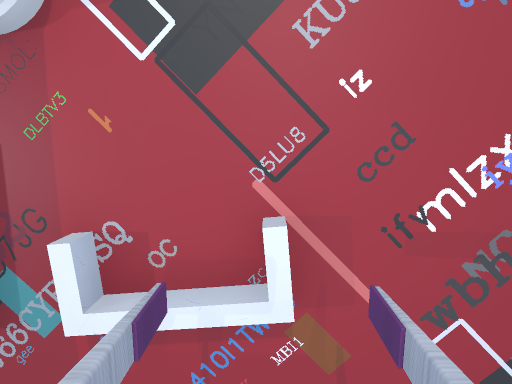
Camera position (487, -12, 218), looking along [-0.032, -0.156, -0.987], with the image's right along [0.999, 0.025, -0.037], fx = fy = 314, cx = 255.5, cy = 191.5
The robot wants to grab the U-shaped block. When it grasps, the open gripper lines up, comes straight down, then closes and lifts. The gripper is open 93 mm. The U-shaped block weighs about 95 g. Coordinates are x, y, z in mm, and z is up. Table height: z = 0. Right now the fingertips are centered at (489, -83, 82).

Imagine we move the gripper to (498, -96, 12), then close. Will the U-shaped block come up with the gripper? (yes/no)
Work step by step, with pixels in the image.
Open fingertips: (212, 265) and (348, 267)
Their height above the table: 12 mm
Way in: clear.
The fingers overlap it by 15 mm from their tips.
Width at the pads: 16 mm
Once gripped, the pads press on it head-on.
Weight: about 95 g
Center of mass: (179, 291), 71 mm horizontally from the middle of where it's gripped
The pads can hold that.
Answer: yes
